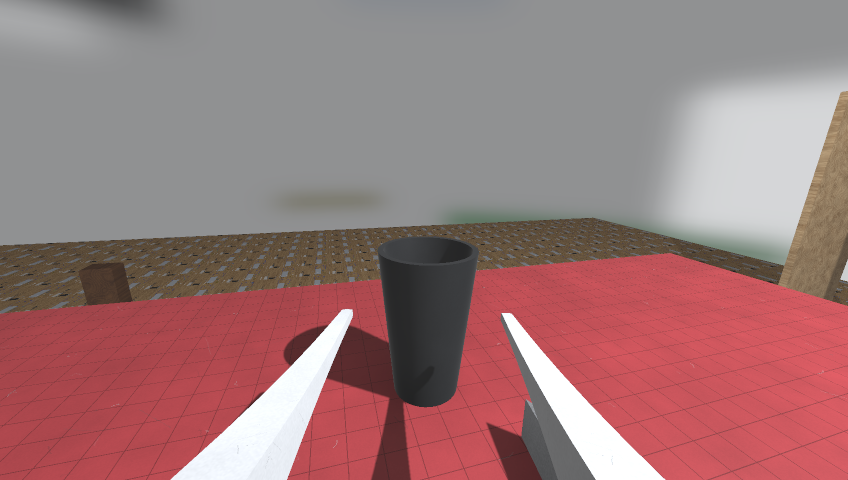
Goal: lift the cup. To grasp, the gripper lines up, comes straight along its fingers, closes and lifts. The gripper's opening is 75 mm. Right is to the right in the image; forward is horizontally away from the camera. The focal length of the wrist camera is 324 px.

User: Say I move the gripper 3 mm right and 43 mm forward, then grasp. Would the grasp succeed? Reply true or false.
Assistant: true

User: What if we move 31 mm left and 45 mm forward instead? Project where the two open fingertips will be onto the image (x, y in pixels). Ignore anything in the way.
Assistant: (319, 278) and (436, 280)
